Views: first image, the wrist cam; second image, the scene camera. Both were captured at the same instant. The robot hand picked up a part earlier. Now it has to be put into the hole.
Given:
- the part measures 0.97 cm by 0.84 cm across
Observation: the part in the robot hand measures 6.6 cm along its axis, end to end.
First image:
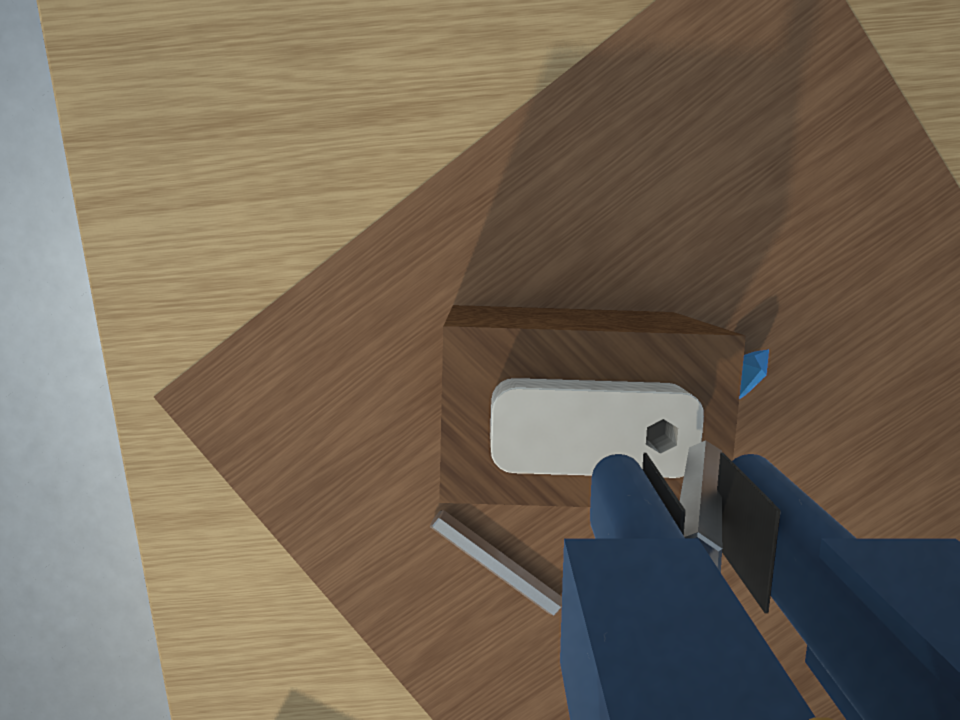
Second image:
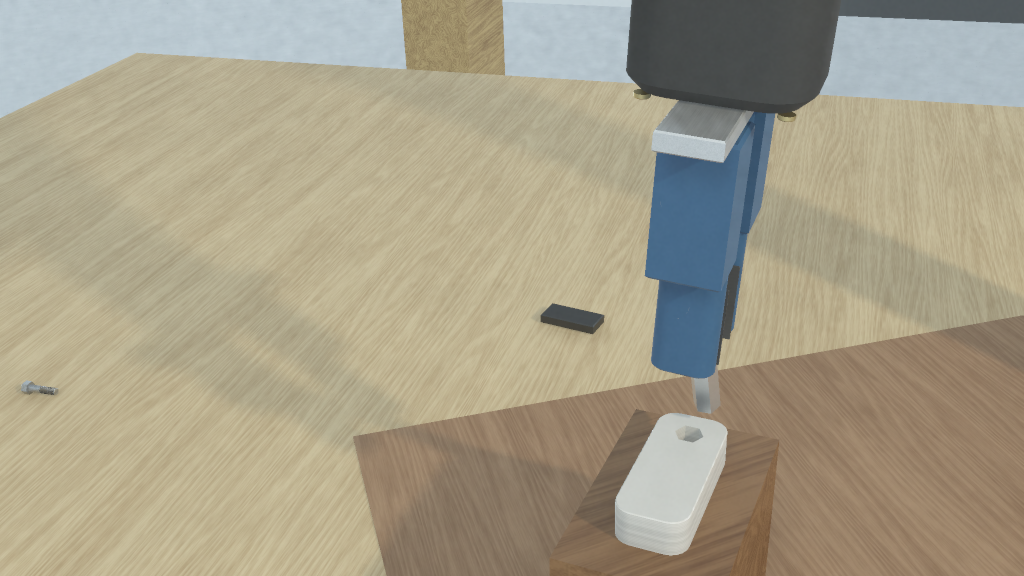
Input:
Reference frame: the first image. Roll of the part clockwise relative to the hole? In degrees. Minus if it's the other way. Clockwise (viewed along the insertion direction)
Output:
-2
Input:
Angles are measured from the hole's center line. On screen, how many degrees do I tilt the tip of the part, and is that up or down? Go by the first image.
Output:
2°, up
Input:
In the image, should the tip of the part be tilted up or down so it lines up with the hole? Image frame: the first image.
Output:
up
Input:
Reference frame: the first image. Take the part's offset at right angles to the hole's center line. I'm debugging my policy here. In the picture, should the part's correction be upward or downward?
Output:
Upward
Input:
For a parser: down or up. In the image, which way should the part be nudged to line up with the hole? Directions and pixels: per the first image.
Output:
up
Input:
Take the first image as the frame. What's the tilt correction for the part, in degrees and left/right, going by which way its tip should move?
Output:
20° left
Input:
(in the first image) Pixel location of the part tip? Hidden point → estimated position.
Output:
(704, 457)
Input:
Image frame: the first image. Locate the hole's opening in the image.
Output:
(661, 436)
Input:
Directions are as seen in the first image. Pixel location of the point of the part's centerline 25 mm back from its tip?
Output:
(702, 486)
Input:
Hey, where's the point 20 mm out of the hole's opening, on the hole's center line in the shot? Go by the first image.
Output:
(684, 459)
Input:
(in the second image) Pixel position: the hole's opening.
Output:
(689, 433)
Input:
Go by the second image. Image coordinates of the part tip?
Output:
(707, 404)
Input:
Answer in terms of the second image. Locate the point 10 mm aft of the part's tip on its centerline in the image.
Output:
(705, 387)
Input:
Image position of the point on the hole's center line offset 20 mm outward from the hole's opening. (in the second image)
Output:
(691, 386)
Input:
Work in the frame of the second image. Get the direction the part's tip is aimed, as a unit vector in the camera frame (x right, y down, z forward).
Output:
[0.18, 0.67, 0.72]
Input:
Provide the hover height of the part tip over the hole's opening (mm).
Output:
7
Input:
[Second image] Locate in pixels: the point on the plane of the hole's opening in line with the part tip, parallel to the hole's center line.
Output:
(706, 420)
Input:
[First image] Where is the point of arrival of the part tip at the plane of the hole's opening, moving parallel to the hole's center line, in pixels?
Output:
(696, 449)
